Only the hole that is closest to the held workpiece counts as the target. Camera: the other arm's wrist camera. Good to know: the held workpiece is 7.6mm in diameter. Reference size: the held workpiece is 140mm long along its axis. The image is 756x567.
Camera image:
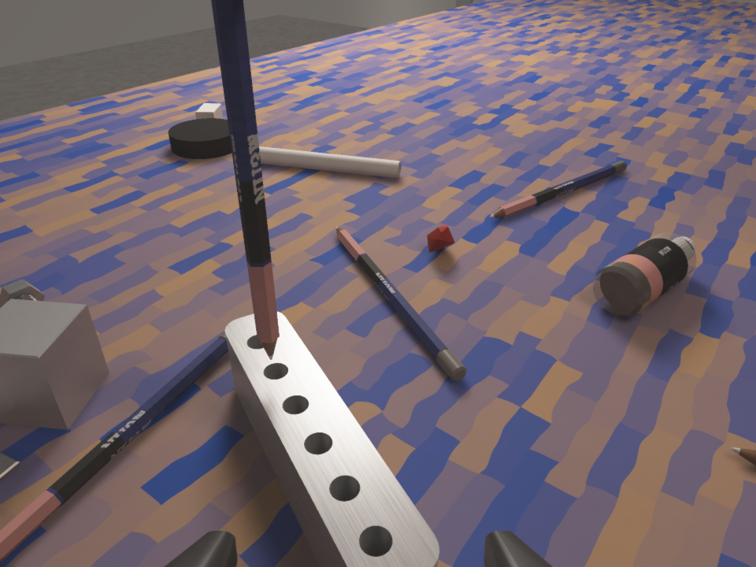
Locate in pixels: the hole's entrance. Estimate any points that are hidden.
(275, 371)
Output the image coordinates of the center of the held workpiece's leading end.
(271, 359)
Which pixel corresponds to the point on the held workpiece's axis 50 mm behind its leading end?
(255, 229)
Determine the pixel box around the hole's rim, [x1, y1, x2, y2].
[263, 362, 288, 379]
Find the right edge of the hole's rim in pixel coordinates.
(288, 369)
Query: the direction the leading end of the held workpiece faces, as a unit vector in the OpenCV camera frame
[-0.01, 0.83, 0.55]
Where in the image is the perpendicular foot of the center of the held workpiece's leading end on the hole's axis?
(274, 355)
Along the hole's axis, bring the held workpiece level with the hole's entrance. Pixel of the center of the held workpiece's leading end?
(273, 375)
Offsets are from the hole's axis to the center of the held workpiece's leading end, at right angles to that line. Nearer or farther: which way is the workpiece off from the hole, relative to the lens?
Nearer
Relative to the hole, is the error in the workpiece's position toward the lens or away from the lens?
Toward the lens
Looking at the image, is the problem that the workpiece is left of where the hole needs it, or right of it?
It's left of it.
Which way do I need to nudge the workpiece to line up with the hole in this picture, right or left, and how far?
Right, 1 mm
